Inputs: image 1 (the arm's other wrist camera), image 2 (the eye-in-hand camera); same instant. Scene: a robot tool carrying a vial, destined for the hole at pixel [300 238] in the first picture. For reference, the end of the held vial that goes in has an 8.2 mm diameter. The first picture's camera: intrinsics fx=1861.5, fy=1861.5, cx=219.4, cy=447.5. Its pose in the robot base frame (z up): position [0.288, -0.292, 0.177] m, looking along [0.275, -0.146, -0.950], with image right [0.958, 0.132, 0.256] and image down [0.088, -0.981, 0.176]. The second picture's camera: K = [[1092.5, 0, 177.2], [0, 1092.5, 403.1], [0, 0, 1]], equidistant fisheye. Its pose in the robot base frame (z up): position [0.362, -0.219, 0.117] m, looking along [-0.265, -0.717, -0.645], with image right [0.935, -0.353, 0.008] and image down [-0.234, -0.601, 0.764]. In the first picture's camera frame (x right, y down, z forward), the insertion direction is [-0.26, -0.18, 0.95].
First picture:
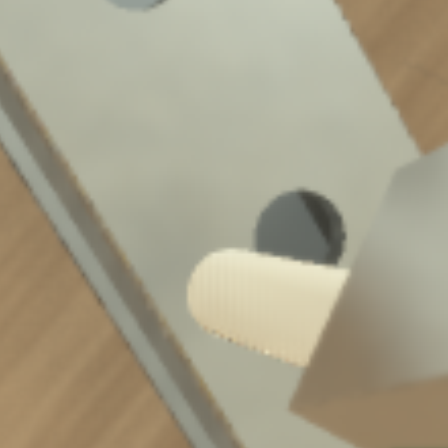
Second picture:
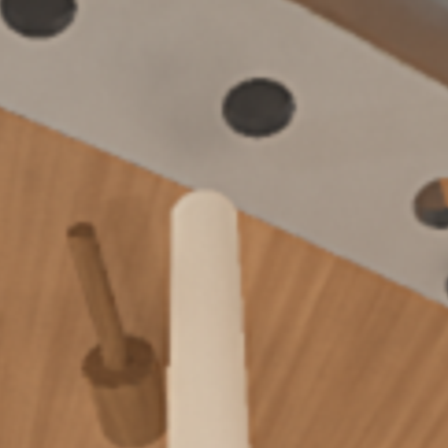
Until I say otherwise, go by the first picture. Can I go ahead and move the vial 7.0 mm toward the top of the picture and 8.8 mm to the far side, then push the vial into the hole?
Yes. It's already straight, so go ahead.
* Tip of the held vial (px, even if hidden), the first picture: (227, 292)
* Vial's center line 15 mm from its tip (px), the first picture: (273, 305)
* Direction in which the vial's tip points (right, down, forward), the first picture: [-0.25, -0.15, 0.95]
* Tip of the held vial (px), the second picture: (204, 213)
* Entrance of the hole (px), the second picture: (258, 108)
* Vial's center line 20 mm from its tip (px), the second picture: (206, 324)
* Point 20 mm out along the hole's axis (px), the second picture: (269, 206)
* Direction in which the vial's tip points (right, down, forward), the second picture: [0.00, -0.75, 0.66]
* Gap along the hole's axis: 10.9 mm
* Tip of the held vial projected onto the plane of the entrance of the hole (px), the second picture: (202, 161)
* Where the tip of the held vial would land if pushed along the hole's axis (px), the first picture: (198, 282)

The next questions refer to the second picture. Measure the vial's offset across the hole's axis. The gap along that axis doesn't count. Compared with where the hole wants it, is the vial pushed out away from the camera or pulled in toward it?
Pushed out
